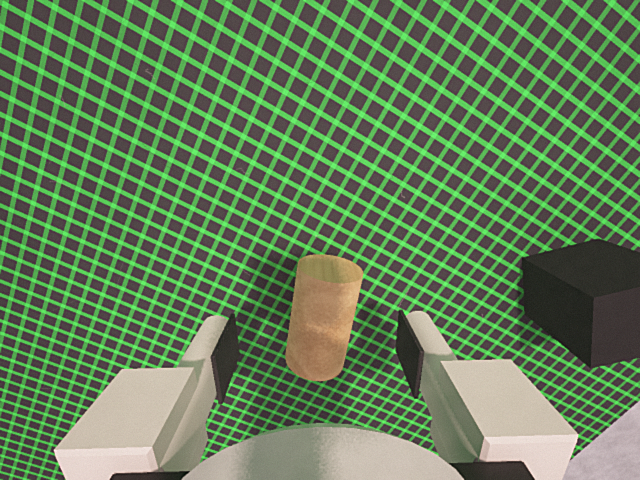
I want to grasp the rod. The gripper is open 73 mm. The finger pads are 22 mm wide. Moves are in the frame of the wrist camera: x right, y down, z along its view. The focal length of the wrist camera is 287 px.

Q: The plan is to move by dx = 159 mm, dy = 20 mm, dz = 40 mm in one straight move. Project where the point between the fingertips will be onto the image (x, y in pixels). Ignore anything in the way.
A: [583, 344]

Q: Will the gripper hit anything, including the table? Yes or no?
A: Yes

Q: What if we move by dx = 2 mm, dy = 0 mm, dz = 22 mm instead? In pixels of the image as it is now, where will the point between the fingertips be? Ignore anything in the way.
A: [321, 318]

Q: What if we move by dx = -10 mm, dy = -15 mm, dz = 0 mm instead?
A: [295, 300]

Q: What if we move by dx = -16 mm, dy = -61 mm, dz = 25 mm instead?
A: [289, 204]
